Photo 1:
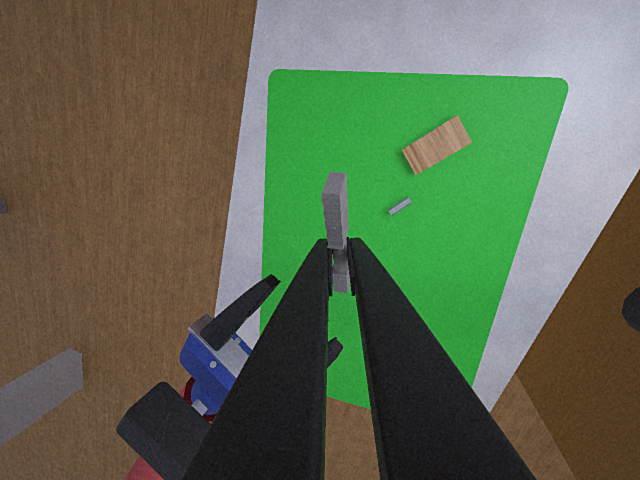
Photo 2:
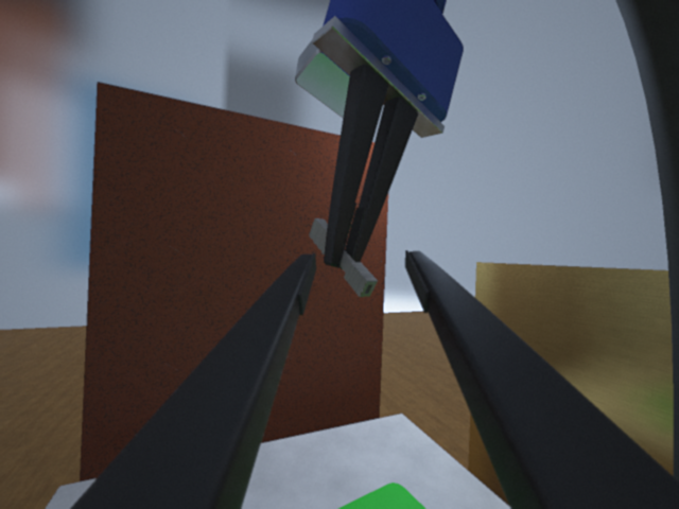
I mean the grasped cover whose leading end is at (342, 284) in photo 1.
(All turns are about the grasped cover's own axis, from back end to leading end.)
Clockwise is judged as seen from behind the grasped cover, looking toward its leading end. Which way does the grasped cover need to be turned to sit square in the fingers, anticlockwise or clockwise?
Anticlockwise
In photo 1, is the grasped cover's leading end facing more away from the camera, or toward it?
Away
